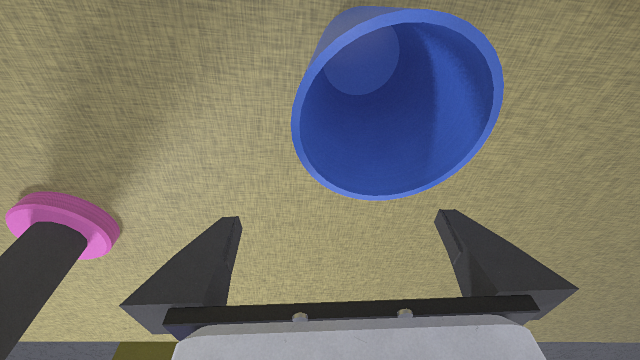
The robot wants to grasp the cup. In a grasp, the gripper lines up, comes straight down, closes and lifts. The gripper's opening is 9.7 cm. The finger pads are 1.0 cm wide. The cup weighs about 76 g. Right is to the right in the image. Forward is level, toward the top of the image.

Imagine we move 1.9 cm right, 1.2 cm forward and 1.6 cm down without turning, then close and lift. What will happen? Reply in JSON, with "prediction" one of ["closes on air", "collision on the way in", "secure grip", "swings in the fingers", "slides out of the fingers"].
{"prediction": "slides out of the fingers"}

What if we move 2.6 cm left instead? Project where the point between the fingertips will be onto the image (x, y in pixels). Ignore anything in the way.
(285, 219)

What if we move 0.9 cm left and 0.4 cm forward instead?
(321, 213)

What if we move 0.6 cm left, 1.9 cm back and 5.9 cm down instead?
(322, 172)

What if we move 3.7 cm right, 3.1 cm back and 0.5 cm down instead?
(397, 246)
